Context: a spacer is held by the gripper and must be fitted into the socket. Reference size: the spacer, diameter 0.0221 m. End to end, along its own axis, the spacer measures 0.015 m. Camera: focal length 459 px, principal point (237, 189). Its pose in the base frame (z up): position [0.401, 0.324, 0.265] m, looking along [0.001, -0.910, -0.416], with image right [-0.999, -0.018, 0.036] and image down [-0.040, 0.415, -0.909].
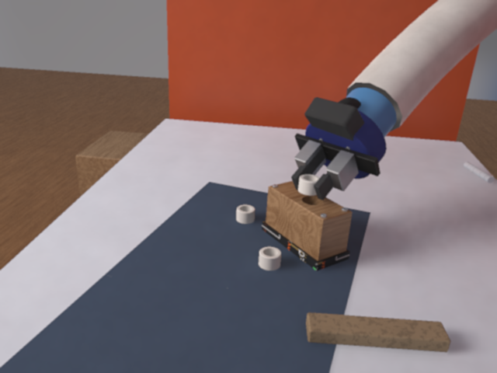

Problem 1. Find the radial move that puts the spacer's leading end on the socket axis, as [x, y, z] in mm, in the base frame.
[-4.8, 1.4, 0.0]
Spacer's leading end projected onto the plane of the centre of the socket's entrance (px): (307, 199)
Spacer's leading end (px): (308, 191)
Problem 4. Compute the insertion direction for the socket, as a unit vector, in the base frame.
[0.00, 0.00, -1.00]
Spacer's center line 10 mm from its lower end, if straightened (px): (309, 182)
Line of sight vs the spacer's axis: 67 deg
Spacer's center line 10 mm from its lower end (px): (309, 182)
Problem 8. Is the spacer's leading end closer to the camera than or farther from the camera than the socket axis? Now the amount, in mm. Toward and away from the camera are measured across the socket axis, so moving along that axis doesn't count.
Hard to tell from this view: probably between 5.0 mm closer and 6.0 mm farther. I'd look again from closer, or from another side.
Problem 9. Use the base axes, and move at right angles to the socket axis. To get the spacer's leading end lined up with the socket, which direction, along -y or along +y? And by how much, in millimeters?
Hard to tell from this view: somewhere between 7.0 mm -y and 3.0 mm +y. A closer look or another angle would help.
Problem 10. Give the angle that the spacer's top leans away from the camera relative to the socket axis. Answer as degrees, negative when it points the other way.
1
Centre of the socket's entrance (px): (312, 200)
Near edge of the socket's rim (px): (312, 205)
